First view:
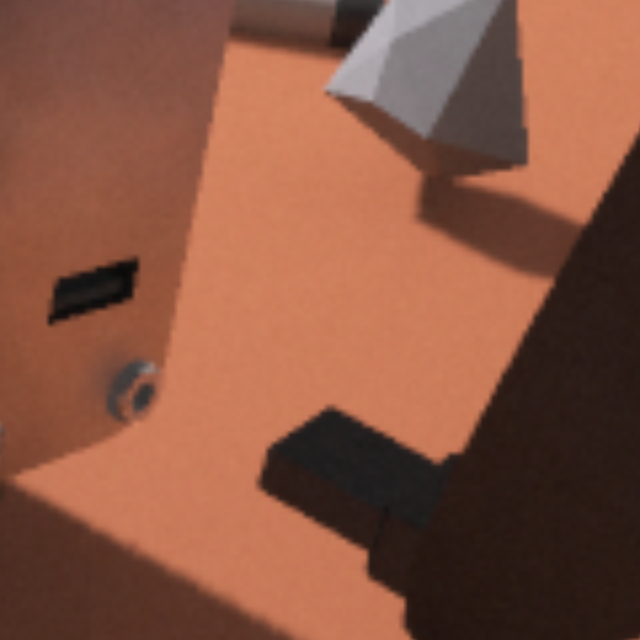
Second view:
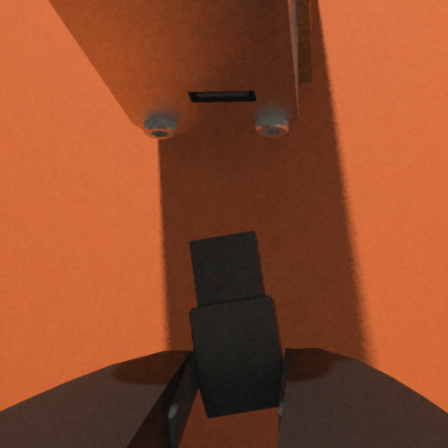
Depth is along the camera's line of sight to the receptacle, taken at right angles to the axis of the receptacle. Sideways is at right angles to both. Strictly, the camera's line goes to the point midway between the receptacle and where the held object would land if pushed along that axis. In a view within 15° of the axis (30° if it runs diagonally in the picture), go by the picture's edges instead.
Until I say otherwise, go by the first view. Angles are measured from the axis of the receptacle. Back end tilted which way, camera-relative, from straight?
Away from the camera.

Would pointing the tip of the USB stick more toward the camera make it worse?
Yes

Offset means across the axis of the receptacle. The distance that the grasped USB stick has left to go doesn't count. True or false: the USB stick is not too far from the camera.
False

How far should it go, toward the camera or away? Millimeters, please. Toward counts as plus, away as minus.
+2.2 mm

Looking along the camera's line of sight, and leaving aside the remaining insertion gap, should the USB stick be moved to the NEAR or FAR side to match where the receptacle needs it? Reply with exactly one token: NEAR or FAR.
NEAR

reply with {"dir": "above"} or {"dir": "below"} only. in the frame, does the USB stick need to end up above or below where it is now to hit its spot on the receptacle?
{"dir": "above"}

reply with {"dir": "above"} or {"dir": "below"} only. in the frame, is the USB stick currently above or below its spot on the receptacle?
{"dir": "below"}
